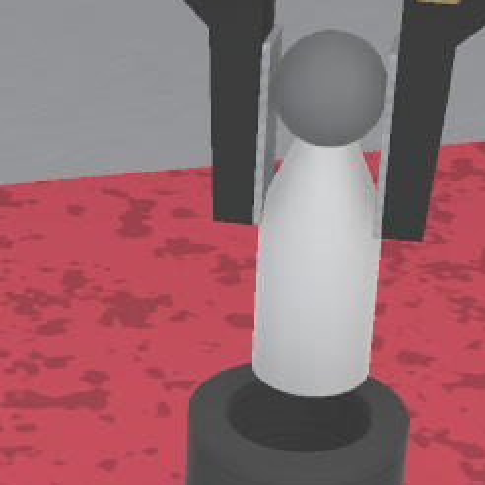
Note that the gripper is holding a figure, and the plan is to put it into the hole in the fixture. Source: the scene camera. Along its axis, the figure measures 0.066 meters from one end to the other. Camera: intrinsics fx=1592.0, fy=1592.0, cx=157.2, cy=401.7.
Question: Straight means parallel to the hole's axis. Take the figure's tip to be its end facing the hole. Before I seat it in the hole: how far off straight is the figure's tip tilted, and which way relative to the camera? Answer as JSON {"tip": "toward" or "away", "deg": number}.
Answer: {"tip": "away", "deg": 2}

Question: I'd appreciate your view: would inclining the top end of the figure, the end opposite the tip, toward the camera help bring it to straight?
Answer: No

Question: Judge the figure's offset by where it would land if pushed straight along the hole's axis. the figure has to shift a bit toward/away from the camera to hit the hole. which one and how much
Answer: toward, 13.7 mm

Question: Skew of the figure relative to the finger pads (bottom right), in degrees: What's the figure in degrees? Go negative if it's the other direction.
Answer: 0

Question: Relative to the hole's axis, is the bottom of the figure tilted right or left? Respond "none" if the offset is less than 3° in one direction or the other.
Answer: none

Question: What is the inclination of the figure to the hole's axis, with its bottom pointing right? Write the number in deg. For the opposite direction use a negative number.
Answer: 0

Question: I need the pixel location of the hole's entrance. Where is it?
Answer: [298, 412]

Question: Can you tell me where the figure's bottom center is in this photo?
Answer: [310, 368]

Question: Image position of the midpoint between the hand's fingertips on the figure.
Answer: [321, 216]

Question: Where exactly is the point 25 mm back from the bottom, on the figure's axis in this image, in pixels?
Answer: [318, 250]

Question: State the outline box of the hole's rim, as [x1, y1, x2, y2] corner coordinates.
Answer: [224, 375, 372, 452]

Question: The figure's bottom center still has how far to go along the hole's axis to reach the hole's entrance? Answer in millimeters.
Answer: 1.9 mm

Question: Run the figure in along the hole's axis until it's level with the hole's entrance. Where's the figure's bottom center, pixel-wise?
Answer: [309, 376]

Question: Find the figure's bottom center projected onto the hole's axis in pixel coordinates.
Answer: [299, 403]
